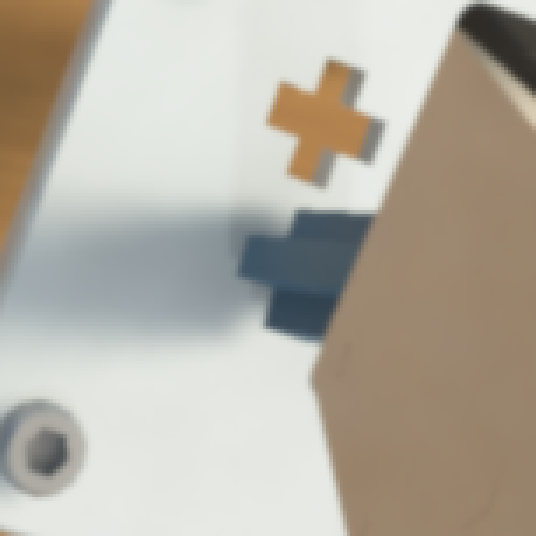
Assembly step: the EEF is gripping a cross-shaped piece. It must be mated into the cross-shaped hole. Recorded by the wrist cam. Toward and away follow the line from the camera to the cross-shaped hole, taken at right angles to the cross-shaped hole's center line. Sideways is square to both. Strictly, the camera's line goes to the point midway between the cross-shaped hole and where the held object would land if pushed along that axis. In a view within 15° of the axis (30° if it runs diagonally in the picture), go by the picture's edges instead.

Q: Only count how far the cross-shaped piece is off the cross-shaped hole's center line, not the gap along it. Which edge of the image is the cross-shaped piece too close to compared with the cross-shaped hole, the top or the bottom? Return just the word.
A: bottom

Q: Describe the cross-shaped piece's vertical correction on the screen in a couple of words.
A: Move it up

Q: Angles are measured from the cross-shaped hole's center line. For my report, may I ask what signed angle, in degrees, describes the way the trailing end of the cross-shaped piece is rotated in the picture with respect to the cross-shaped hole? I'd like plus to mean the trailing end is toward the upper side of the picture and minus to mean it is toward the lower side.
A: +7°

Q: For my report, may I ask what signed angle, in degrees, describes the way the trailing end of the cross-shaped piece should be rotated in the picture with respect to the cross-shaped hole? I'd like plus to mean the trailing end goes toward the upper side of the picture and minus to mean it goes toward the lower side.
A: -7°

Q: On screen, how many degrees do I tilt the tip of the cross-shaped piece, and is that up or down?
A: 7°, up

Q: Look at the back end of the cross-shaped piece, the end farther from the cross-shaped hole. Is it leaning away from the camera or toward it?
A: Toward it
